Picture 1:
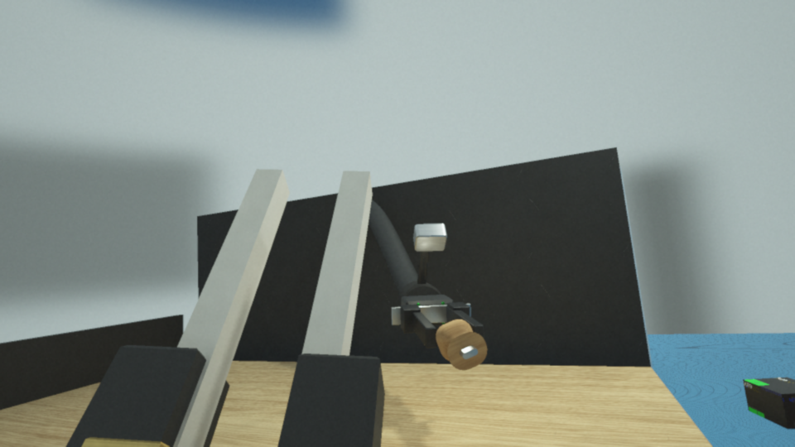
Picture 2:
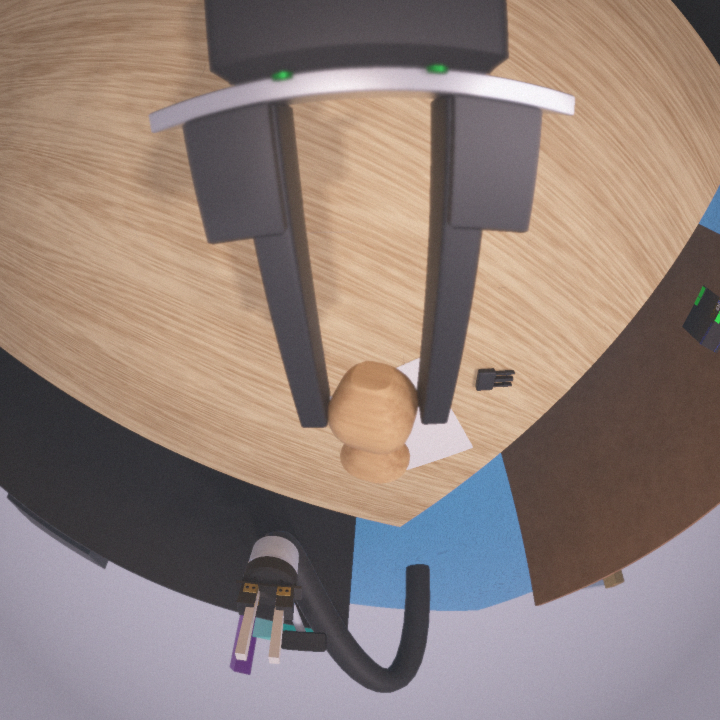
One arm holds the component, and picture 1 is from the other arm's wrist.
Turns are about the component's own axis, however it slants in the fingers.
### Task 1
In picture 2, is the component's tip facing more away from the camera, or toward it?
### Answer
away
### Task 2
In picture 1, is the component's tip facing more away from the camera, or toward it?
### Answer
toward
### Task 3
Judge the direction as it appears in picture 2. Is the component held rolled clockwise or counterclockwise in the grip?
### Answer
clockwise
